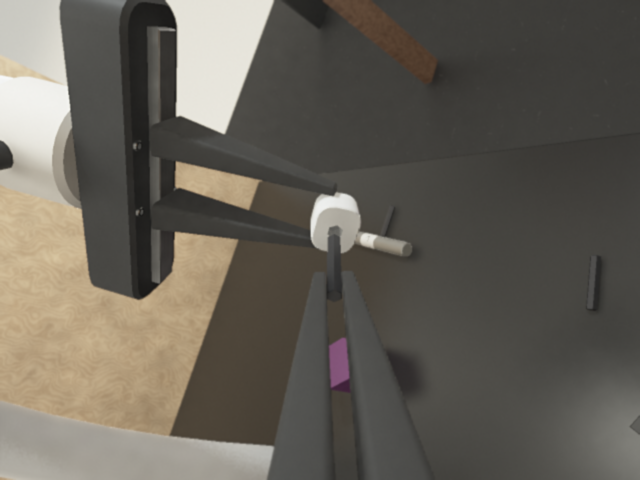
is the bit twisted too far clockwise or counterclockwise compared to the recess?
counterclockwise
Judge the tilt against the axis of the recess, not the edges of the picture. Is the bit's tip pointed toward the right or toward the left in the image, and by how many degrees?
Toward the right, 4°
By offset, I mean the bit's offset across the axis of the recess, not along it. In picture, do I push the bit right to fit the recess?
Yes
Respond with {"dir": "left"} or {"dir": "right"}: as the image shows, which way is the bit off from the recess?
{"dir": "left"}
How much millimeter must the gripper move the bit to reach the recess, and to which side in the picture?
0.9 mm to the right
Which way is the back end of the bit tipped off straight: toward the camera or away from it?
The back end is tipped away from the camera.
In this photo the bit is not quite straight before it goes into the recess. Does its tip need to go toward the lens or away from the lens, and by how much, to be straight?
Away from the lens, 3°
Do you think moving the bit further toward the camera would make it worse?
No
